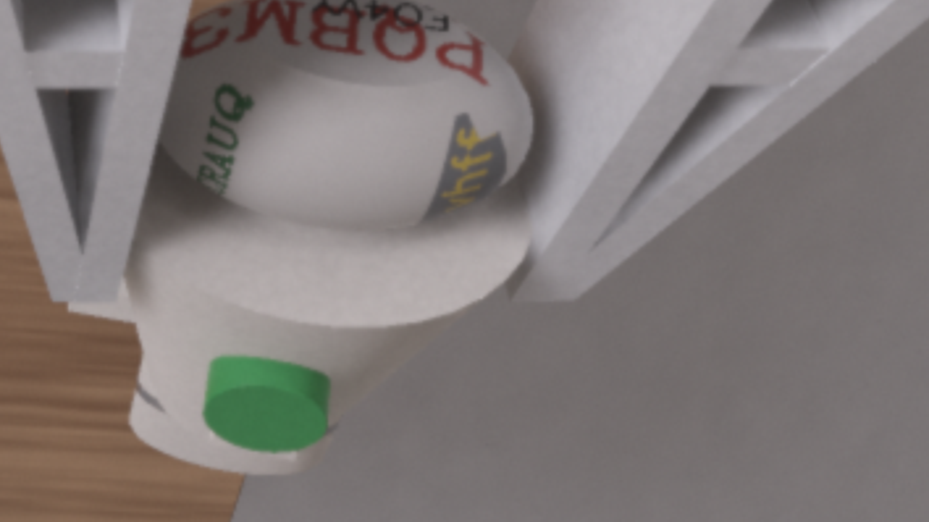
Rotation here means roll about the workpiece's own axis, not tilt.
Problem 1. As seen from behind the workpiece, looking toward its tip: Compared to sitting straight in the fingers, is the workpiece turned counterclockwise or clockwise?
Clockwise
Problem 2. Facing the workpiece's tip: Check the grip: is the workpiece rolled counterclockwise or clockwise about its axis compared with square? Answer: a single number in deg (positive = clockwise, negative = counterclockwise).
-14
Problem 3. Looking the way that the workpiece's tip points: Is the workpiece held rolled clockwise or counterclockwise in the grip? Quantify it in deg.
14 degrees clockwise
